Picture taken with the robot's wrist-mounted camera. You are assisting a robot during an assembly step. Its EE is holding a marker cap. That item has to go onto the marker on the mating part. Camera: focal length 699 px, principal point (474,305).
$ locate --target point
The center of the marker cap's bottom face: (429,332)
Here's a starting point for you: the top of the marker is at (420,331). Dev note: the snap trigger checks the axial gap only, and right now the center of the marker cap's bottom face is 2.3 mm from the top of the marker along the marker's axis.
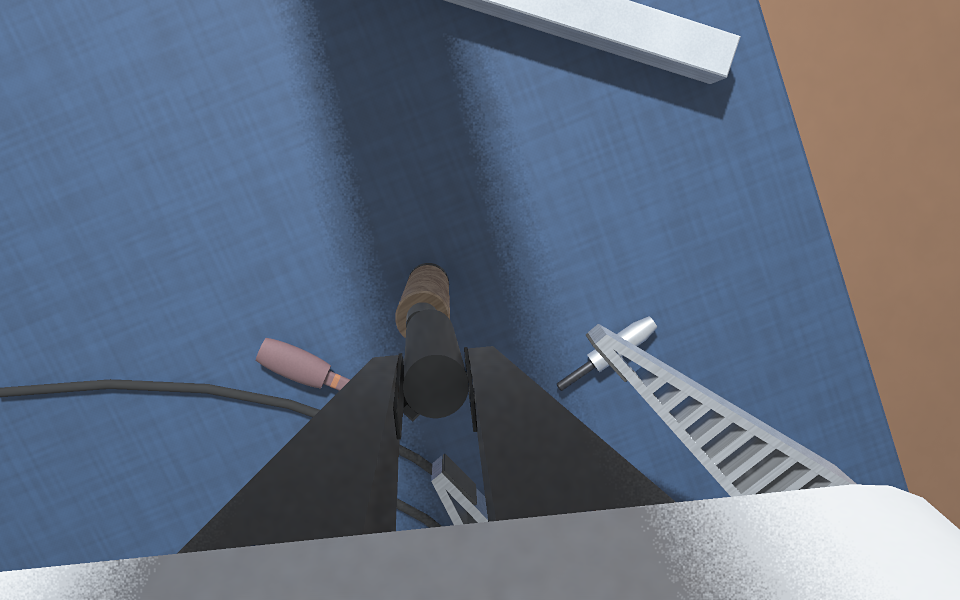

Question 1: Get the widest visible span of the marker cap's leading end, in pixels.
48
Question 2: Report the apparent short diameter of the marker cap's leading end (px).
46
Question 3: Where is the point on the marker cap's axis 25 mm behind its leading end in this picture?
(432,353)
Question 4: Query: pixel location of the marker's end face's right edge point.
(425,331)
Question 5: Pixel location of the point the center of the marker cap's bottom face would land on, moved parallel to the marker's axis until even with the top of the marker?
(430,330)
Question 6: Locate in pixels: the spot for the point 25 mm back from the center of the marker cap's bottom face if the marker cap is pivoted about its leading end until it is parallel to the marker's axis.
(427,353)
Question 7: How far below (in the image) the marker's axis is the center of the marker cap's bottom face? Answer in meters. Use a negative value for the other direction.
-0.0002
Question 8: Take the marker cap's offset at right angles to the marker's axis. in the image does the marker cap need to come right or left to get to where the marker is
left
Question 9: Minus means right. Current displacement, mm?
-2.7 mm
